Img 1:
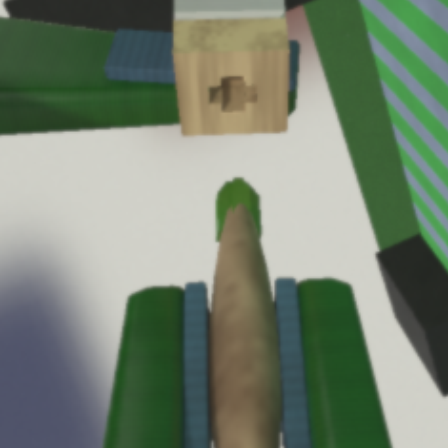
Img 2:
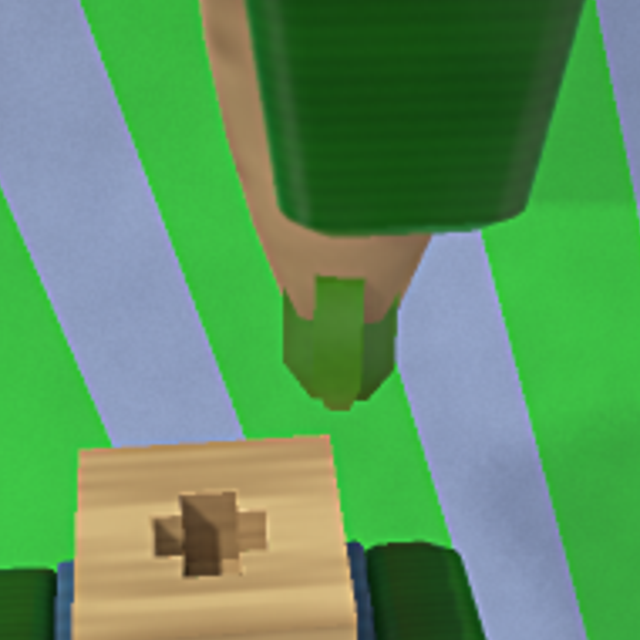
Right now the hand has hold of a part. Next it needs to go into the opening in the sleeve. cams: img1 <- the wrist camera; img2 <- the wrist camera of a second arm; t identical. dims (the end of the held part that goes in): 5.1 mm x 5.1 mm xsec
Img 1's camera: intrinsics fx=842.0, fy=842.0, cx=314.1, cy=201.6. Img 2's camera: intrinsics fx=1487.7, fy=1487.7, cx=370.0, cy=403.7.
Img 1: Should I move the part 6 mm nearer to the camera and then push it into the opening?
Not yet. Twist the part 10 degrees anticlockwise, as seen from its rear end. Then make that move, and push it straight in.

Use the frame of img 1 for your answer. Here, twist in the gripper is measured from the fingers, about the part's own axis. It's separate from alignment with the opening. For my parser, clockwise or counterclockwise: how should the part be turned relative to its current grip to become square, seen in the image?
counterclockwise

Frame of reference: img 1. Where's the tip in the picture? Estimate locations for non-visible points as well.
[236, 184]

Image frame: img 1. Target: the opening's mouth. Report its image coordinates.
[233, 95]

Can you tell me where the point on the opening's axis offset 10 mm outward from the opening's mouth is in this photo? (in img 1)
[235, 154]

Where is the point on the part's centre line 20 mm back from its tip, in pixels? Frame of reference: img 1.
[242, 325]

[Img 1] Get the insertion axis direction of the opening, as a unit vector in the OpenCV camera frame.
[-0.09, -0.76, 0.65]

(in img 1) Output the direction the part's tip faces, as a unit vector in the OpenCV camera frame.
[-0.09, -0.76, 0.65]

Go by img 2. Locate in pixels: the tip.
[339, 392]

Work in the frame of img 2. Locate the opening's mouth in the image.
[210, 531]

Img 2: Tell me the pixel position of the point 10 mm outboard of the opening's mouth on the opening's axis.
[201, 381]

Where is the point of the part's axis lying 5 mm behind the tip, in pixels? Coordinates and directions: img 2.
[341, 307]

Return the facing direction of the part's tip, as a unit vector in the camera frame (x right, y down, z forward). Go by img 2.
[-0.03, 0.75, 0.66]

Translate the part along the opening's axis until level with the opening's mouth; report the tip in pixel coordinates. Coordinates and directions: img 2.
[336, 524]

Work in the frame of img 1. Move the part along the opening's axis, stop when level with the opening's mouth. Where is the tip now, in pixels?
[234, 132]

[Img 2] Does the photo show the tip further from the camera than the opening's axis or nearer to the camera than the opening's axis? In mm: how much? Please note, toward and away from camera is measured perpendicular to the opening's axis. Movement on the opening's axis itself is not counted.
0 mm
